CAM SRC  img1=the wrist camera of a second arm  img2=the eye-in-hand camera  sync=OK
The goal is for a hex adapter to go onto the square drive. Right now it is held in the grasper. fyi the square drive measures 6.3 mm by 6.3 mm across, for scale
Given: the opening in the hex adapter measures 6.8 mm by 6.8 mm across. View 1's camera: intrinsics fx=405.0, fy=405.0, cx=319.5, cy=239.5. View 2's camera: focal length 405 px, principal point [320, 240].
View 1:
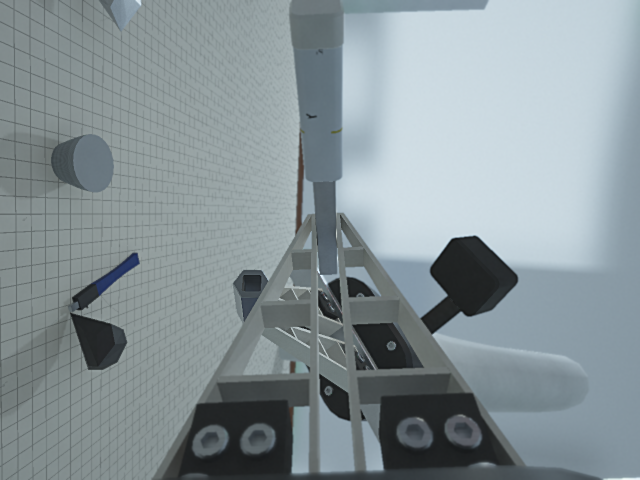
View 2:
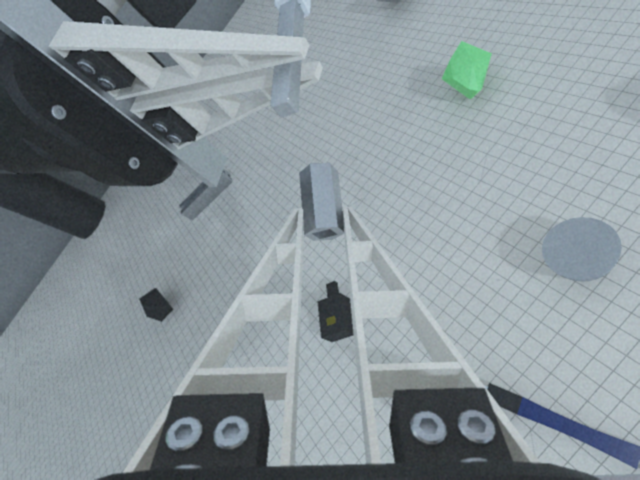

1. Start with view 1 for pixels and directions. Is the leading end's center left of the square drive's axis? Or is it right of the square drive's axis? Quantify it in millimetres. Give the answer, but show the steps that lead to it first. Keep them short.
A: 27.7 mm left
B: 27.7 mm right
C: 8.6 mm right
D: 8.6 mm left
Leading end at [251, 283], square drive at [328, 268]
Gap along the axis ≈ 3.3 mm
Pushed straight on, it lands at [250, 277]
Its miss has a component of 78.5 px left
Scale that way ≈ 2.83 px/mm
Offset = 78.5 / 2.83 = 27.7 mm
So: A
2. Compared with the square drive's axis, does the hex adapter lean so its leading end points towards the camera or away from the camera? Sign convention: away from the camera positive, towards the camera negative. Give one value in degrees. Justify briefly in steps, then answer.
Leading end at [251, 283]
10 mm back along its center line: [252, 296]
If it were straight, that would be at [256, 297]
The difference has a component of 1.7 px away from the camera
At about 2.22 px/mm, that's 1.7 / 2.22 = 0.8 mm
Its tail end leans asin(0.8 / 10) = 5° that way, so its leading end points towards the camera
So: -5
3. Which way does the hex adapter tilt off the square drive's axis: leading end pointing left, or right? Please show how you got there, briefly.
Leading end at [251, 283]
10 mm back along its center line: [252, 296]
If it were straight, that would be at [256, 297]
The difference has a component of 3.4 px left
At about 2.67 px/mm, that's 3.4 / 2.67 = 1.3 mm
Its tail end leans asin(1.3 / 10) = 7° that way, so its leading end points right
So: Right
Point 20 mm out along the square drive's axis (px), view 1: [329, 298]
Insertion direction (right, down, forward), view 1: [-0.04, -0.64, -0.76]
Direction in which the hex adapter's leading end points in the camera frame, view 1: [0.10, -0.60, -0.79]
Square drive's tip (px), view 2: [284, 109]
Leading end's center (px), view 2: [318, 171]
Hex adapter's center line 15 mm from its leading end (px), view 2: [322, 210]
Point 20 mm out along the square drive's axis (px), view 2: [280, 166]
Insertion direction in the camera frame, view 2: [0.02, -0.90, 0.43]
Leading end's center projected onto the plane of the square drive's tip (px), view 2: [318, 163]
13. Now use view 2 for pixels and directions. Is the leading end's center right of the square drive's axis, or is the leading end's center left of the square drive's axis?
Right
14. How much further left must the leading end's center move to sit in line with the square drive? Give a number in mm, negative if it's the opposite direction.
11.8
